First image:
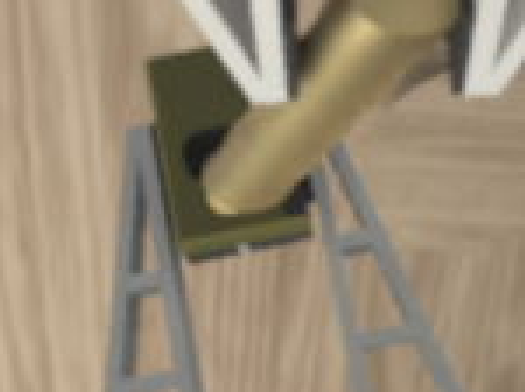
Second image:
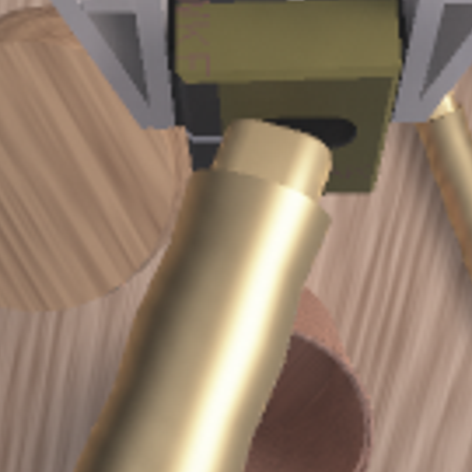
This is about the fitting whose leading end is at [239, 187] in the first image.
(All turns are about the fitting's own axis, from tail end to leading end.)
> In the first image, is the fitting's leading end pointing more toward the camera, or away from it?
Away
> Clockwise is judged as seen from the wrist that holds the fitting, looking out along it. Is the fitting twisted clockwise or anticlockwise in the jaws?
Anticlockwise
